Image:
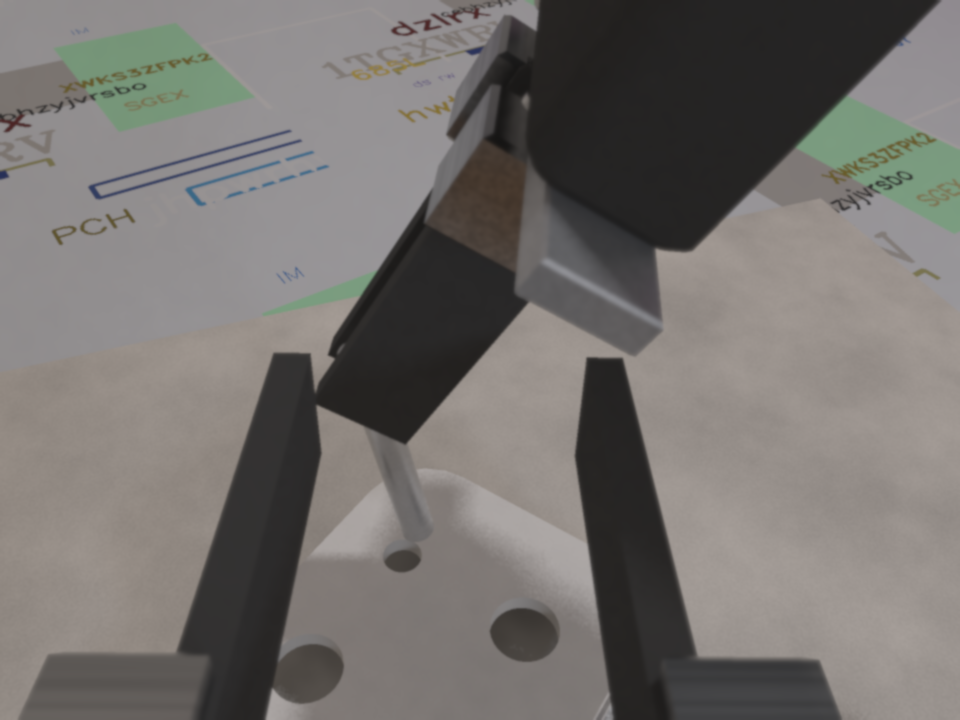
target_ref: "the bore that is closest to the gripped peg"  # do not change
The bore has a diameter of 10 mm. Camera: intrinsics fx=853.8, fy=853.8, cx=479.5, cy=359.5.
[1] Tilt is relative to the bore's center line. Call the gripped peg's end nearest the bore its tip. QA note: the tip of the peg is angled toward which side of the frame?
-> Right

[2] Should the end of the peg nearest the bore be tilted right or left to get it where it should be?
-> left

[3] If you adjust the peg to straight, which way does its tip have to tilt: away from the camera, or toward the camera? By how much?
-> Away from the camera, 3 degrees

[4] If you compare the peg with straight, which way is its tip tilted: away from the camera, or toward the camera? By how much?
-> Toward the camera, 3 degrees

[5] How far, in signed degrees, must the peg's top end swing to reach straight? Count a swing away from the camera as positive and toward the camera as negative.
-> -3°

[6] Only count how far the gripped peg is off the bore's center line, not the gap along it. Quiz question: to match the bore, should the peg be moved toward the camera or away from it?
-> Away from it

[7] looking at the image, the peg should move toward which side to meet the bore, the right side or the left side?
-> the left side

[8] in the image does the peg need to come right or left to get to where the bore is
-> left
